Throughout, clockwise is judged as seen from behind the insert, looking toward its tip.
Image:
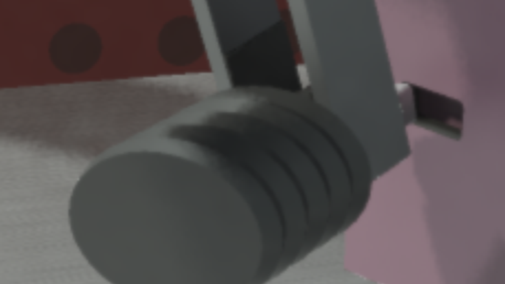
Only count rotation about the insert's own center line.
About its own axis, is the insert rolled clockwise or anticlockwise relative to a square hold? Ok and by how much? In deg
Anticlockwise, 11°

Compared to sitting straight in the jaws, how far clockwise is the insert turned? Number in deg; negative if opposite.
-11

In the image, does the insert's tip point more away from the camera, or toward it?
Away
